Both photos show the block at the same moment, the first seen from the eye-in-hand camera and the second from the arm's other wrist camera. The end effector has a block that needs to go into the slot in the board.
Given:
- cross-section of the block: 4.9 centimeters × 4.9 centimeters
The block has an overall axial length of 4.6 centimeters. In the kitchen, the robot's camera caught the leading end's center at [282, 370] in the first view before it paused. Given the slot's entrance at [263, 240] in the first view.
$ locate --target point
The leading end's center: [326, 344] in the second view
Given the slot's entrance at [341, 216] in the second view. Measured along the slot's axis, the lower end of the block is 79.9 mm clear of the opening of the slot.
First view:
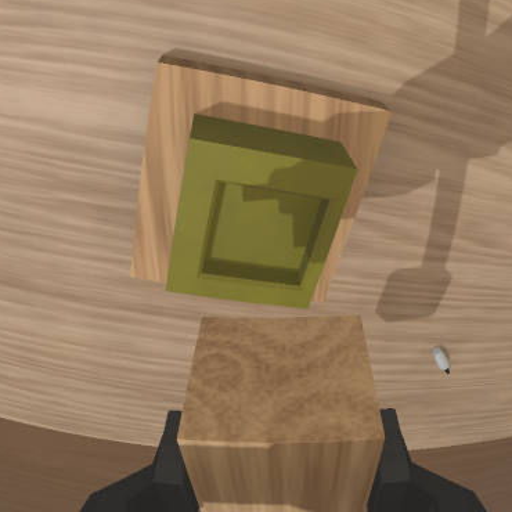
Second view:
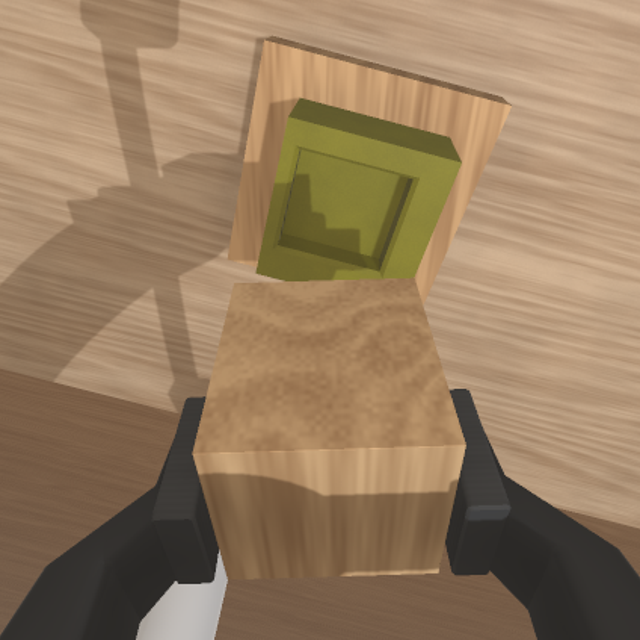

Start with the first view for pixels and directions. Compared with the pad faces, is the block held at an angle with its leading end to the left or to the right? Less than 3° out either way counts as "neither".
neither
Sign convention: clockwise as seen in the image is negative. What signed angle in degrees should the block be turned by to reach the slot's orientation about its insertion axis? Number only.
-15
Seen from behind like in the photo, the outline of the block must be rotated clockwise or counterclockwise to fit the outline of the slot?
clockwise
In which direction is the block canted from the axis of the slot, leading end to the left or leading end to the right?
Right
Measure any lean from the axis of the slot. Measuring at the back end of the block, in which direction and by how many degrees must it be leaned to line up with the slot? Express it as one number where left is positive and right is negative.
-6°
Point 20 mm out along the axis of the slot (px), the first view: [267, 265]
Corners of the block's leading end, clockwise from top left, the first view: [202, 316], [360, 314], [348, 411], [217, 412]
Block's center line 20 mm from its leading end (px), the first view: [282, 416]
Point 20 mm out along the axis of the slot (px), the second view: [338, 239]
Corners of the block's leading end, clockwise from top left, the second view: [234, 282], [414, 277], [403, 396], [252, 400]
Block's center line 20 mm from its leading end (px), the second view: [328, 405]
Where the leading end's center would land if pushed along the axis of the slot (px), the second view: [342, 215]
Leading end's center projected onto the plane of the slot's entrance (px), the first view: [262, 241]
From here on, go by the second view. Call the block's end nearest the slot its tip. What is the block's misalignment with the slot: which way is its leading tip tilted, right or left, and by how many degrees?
Left, 7 degrees
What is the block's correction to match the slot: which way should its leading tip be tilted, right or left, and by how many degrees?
Right, 7 degrees
